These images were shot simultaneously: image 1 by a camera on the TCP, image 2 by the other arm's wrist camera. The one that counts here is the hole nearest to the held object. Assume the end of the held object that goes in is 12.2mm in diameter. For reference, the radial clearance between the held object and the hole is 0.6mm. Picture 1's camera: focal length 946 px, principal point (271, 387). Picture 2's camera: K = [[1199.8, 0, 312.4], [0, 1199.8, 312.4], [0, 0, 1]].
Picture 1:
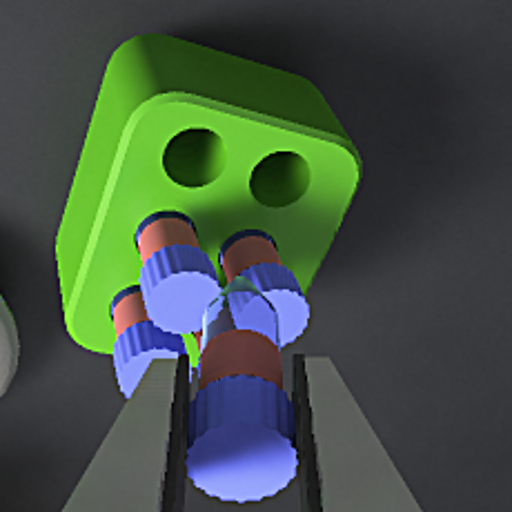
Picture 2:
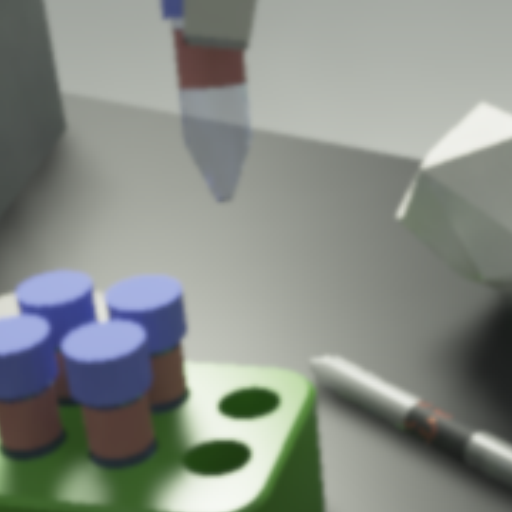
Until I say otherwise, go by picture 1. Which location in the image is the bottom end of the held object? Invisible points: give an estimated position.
(240, 283)

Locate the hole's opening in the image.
(195, 158)

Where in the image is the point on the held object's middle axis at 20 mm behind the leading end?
(241, 358)

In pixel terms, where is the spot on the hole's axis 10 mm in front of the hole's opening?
(204, 183)

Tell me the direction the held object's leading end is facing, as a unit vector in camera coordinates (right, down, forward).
[-0.03, -0.66, 0.75]

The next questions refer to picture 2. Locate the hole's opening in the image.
(248, 403)

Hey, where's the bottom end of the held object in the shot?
(224, 199)

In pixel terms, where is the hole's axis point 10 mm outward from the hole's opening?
(243, 359)

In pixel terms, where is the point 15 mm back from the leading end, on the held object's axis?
(216, 117)

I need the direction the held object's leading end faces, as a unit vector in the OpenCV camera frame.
[0.08, 0.96, 0.26]

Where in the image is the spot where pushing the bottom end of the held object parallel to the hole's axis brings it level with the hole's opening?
(248, 402)

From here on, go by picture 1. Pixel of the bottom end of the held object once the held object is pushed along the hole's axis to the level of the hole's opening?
(194, 158)

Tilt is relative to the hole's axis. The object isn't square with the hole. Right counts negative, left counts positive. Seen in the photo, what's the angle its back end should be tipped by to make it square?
-11°

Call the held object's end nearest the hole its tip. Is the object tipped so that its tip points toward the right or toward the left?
Its tip points toward the right.

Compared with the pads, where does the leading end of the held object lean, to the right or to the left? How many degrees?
0°

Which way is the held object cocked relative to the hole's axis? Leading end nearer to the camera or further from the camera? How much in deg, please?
Further, 5°

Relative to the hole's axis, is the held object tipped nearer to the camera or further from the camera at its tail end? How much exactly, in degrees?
Nearer, 5°
